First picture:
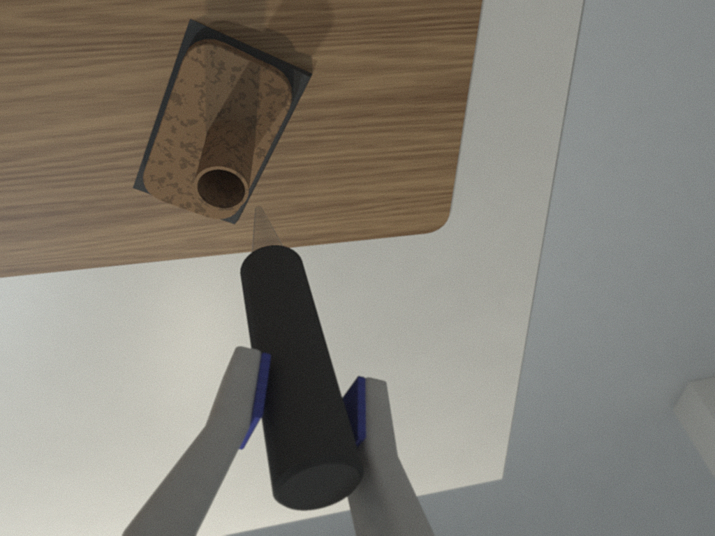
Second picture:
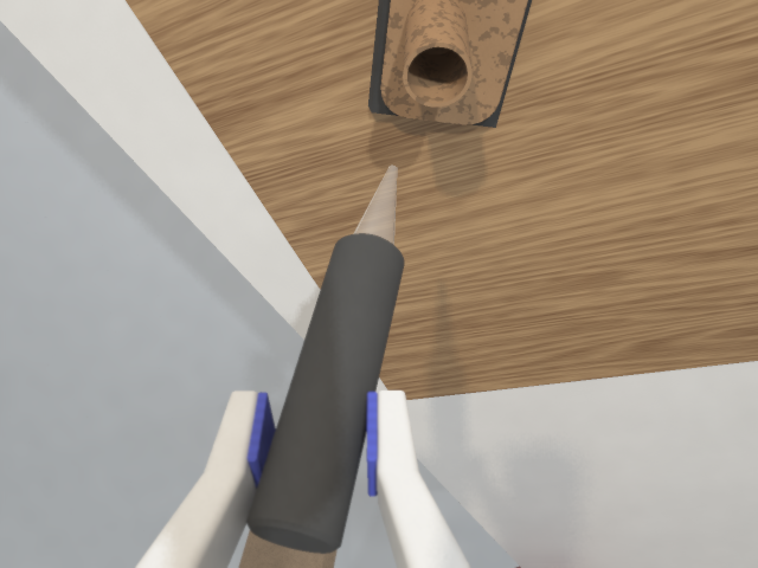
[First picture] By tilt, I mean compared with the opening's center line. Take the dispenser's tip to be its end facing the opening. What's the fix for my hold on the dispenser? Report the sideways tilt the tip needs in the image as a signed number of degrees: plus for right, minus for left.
9.4°
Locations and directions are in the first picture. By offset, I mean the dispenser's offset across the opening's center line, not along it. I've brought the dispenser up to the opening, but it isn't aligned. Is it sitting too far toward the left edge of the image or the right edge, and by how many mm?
The right edge, 13 mm
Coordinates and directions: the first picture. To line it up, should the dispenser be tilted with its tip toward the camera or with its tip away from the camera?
Tilt it 6.1° with its tip toward the camera.
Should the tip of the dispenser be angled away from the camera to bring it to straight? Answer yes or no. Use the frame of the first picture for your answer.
no
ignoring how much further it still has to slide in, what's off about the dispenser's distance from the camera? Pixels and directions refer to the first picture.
it's too close
